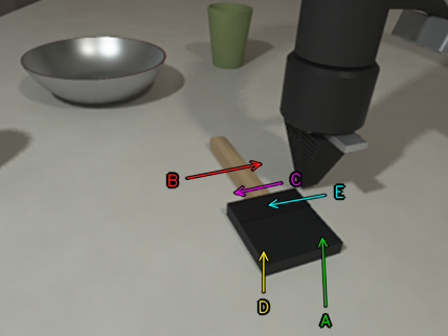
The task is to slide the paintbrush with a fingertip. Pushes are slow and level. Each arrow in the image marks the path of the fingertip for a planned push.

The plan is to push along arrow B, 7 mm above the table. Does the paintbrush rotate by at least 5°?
Yes.
